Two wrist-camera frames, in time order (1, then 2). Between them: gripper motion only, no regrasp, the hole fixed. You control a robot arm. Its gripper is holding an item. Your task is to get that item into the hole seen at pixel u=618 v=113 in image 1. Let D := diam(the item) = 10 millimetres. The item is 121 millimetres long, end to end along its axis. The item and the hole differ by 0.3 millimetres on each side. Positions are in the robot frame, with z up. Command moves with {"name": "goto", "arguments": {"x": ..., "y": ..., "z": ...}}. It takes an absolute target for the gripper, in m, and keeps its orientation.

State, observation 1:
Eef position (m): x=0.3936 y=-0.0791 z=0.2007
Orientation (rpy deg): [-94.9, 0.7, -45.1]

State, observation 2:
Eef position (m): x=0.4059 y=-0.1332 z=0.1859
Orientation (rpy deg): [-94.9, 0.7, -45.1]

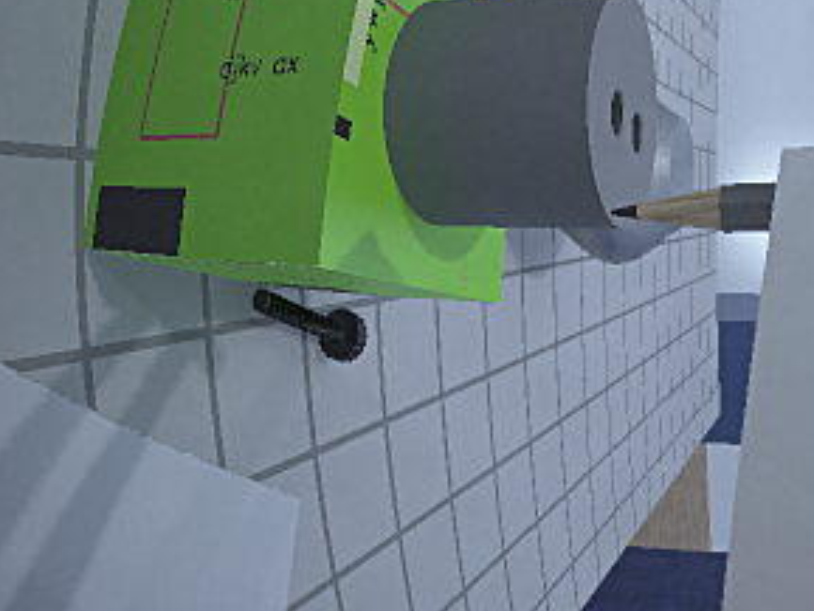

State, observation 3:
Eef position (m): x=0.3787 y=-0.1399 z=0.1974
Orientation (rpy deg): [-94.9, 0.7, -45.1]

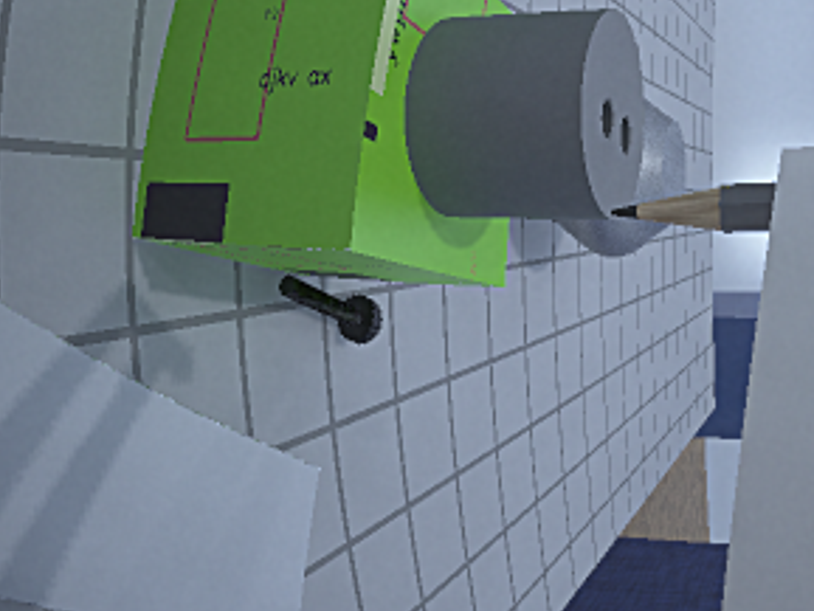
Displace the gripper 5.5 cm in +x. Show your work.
Now at x=0.3787 y=-0.1399 z=0.1974
Move by x=0.0550 y=0.0000 z=0.0000
x: 0.3787 + 0.0550 = 0.4337
y: -0.1399 + 0.0000 = -0.1399
z: 0.1974 + 0.0000 = 0.1974
Answer: {"name": "goto", "arguments": {"x": 0.4337, "y": -0.1399, "z": 0.1974}}

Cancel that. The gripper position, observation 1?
x=0.3936 y=-0.0791 z=0.2007
